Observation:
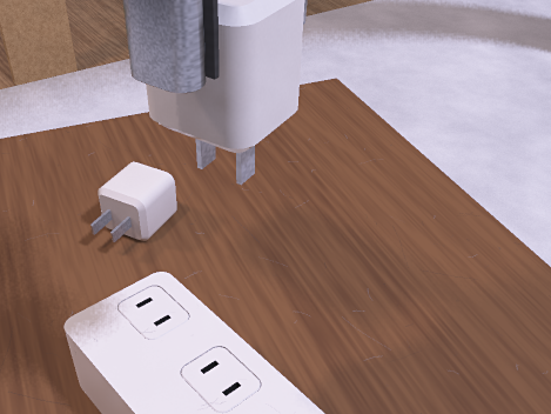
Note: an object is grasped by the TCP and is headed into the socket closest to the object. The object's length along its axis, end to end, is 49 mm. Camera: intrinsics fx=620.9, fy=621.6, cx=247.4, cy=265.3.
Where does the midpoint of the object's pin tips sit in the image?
(225, 171)
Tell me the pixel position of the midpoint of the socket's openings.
(220, 377)
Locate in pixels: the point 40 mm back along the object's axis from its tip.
(221, 21)
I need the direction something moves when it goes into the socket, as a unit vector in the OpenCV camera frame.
[-0.01, 0.74, 0.67]
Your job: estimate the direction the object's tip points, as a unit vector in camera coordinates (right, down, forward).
[0.00, 0.73, 0.68]
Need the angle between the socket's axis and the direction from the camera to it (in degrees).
37°
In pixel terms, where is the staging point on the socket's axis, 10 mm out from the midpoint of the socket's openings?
(220, 360)
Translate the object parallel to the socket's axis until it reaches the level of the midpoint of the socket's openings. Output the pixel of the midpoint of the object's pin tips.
(228, 376)
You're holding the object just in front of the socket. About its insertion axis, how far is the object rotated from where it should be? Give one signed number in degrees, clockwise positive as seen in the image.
-16°
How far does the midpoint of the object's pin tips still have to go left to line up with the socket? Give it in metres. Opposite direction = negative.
0.0028
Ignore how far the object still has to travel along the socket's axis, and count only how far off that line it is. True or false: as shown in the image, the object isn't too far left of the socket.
True
